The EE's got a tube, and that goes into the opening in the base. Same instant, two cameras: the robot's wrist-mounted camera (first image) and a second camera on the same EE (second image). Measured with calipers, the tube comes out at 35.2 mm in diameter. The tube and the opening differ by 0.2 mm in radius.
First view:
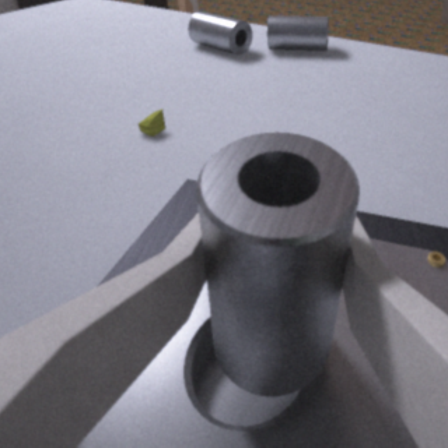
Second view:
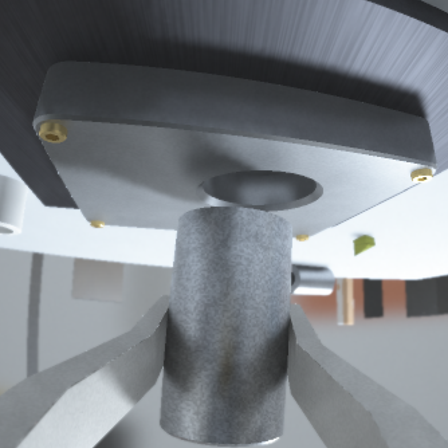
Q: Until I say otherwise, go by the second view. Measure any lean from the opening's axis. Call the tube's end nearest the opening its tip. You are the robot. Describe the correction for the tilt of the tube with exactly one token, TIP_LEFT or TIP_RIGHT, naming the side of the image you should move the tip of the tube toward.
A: TIP_LEFT
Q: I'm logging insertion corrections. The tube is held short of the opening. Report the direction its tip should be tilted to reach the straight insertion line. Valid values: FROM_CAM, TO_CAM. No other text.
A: TO_CAM
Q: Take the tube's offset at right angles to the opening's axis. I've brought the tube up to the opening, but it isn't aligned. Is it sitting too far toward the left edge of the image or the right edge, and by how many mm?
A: The left edge, 8 mm
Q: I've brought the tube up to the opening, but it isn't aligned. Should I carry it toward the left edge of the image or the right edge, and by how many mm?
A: The right edge, 8 mm
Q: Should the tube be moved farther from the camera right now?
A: No
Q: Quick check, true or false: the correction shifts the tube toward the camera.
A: True
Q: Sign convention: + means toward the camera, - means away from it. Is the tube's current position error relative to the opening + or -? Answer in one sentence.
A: The error is -.
